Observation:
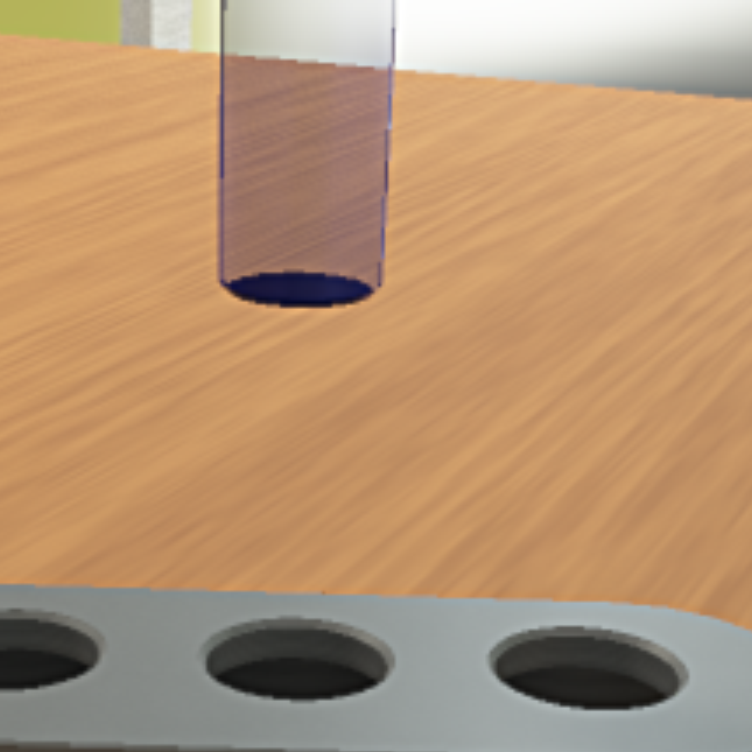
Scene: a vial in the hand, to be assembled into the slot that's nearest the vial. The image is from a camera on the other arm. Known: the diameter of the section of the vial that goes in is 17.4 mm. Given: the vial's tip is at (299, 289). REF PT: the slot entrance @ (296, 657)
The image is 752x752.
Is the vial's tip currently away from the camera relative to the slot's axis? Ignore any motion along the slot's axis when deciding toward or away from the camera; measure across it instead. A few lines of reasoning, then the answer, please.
Leading end at (299, 289), slot at (296, 657)
Gap along the axis ≈ 39.6 mm
Pushed straight in, it lands at (288, 633)
Its miss has a component of 23.4 px away from the camera
Scale that way ≈ 3.58 px/mm
Offset = 23.4 / 3.58 = 6.5 mm
So: Yes
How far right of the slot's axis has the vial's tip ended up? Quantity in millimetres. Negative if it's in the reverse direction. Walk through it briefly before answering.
Leading end at (299, 289), slot at (296, 657)
Gap along the axis ≈ 39.6 mm
Pushed straight in, it lands at (288, 633)
Its miss has a component of 8.7 px left
Scale that way ≈ 8.69 px/mm
Offset = 8.7 / 8.69 = 1.0 mm
So: -1.0
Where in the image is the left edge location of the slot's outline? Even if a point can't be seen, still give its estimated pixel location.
(205, 654)
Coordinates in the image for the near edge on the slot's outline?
(295, 697)
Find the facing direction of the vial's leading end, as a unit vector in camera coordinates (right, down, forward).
[-0.02, 0.86, 0.50]
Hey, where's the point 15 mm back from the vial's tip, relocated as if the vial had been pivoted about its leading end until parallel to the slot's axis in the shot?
(304, 139)
